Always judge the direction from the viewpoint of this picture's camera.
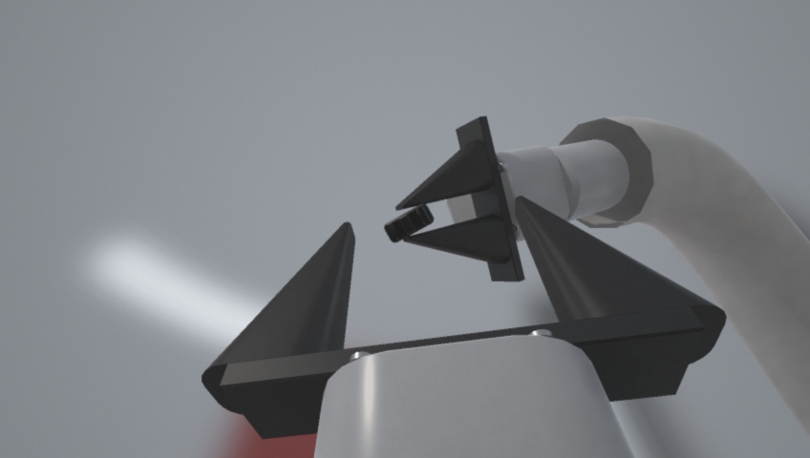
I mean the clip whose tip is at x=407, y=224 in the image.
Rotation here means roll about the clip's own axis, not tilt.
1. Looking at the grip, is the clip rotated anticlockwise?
yes

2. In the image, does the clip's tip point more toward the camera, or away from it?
toward
